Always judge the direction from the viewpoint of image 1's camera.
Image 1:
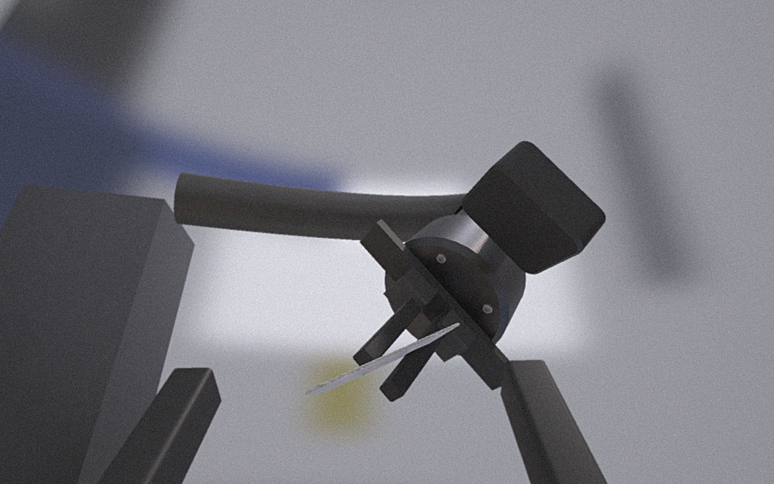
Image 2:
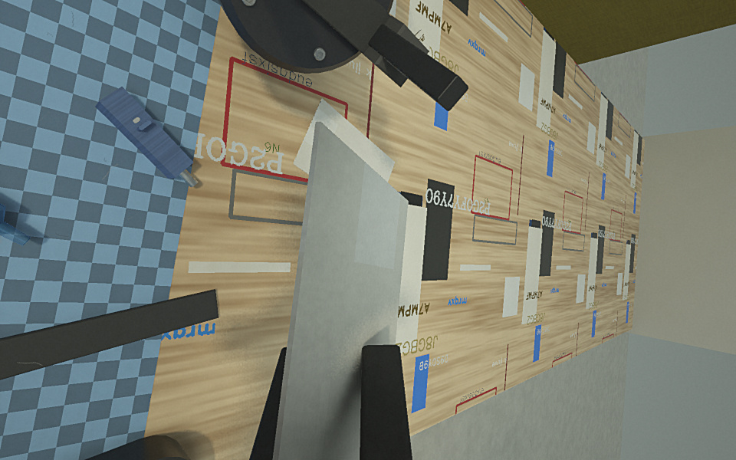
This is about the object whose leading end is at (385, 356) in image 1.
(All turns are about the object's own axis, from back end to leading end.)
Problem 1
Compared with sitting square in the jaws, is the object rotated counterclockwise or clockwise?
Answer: Clockwise
